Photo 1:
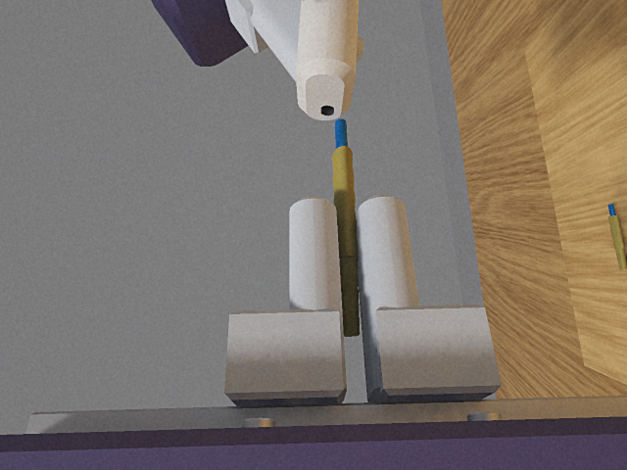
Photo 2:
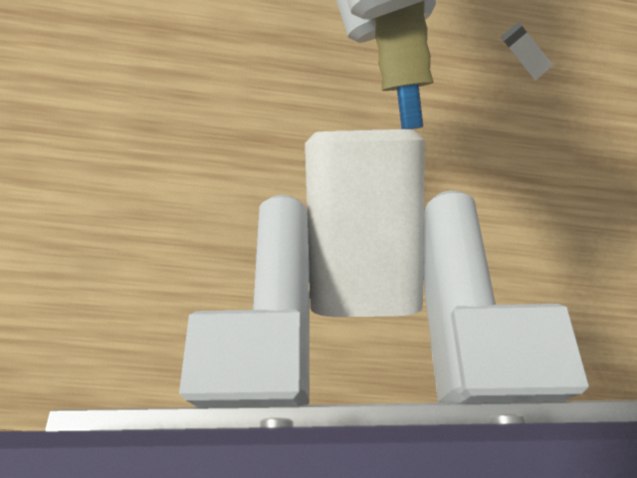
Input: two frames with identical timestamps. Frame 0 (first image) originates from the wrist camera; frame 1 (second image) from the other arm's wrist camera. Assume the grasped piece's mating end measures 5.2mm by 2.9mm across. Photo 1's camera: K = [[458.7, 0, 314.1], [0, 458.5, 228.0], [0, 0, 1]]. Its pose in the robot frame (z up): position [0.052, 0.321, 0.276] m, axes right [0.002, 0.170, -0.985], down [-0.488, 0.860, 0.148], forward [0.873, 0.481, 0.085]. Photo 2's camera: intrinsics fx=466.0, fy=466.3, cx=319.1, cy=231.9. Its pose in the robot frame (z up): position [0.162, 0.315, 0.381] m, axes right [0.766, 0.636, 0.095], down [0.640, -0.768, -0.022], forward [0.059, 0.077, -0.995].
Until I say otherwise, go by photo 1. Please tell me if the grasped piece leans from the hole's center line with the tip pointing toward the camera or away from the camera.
away
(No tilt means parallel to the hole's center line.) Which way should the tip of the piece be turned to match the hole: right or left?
Right
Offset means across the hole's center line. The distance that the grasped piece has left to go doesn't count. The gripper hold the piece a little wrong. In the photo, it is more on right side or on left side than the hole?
Right side
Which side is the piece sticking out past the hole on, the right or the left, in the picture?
right
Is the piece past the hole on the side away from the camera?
Yes
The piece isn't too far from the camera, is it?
Yes, it is.
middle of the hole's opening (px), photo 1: [327, 110]
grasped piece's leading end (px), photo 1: [340, 123]
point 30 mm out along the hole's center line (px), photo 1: [320, 229]
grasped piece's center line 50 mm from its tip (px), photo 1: [350, 318]
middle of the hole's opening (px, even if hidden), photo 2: [388, 130]
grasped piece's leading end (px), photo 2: [412, 128]
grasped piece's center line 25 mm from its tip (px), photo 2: [399, 18]
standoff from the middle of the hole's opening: 0 mm
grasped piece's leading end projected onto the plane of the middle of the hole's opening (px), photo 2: [412, 130]
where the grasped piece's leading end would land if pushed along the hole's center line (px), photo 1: [340, 122]
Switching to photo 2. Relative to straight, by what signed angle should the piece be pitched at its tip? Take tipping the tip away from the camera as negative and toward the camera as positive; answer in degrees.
-4°
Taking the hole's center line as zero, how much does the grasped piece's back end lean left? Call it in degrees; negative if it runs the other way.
7
